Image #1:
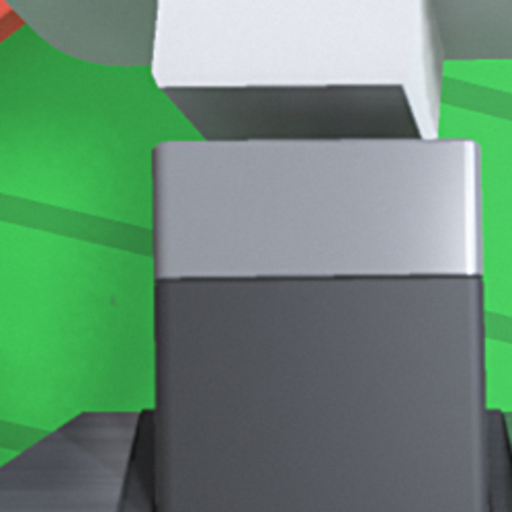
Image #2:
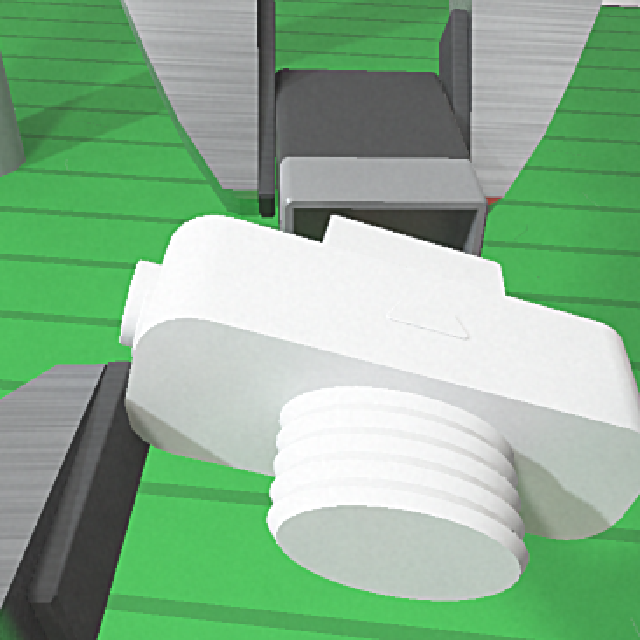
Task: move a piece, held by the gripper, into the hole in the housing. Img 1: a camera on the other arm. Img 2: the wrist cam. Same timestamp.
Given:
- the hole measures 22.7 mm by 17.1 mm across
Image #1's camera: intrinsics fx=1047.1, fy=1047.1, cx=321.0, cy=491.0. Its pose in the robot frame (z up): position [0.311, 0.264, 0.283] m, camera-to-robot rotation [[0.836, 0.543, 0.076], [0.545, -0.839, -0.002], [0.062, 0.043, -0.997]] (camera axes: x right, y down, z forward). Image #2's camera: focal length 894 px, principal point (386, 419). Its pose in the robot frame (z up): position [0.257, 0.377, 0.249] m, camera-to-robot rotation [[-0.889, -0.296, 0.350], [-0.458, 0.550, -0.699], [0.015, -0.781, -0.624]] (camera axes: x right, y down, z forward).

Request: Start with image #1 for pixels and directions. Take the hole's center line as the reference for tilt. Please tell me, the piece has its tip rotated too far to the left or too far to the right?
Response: Too far to the left.
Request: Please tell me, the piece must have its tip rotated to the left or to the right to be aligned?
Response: To the right.
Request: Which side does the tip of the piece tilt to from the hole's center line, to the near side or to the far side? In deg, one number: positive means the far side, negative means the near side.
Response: 0
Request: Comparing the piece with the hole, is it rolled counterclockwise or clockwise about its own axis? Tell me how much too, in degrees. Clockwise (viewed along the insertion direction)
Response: Clockwise, 15°
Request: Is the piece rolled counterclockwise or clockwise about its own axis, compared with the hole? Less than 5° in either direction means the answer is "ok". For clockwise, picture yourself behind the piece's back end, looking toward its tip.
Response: Clockwise
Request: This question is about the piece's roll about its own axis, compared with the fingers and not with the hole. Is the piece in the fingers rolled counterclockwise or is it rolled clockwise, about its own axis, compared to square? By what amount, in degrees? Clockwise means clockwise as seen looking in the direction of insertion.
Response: Clockwise, 20°
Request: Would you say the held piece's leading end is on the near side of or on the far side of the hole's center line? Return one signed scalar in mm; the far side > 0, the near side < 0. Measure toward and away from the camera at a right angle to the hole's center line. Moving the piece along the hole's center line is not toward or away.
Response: -0.4
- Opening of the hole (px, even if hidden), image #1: (315, 180)
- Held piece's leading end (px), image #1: (300, 122)
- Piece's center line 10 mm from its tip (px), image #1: (311, 7)
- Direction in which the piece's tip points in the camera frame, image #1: [-0.09, 0.99, -0.04]
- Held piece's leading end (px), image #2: (396, 287)
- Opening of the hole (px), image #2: (382, 268)
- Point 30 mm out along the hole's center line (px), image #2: (414, 429)
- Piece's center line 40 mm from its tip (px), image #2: (400, 539)
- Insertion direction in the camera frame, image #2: [-0.11, -0.68, 0.73]
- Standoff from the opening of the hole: 4.9 mm
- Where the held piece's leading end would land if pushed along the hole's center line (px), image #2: (391, 265)
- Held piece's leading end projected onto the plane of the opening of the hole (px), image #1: (301, 179)
